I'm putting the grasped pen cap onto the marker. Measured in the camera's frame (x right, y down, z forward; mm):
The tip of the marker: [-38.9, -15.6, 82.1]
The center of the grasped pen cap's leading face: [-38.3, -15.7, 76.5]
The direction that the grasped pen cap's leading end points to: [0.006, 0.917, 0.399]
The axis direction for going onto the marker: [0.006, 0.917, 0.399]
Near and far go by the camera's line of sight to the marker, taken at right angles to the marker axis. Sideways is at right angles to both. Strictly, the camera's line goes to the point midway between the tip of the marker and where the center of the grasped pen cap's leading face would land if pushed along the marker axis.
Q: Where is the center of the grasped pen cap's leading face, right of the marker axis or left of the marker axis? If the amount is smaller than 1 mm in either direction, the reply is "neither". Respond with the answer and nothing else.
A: Left
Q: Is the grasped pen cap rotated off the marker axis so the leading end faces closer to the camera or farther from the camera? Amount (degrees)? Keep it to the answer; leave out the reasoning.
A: 0 deg
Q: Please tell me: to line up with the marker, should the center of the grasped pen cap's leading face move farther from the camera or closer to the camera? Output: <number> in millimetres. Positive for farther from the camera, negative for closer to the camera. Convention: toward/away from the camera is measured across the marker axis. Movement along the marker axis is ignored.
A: +4.8
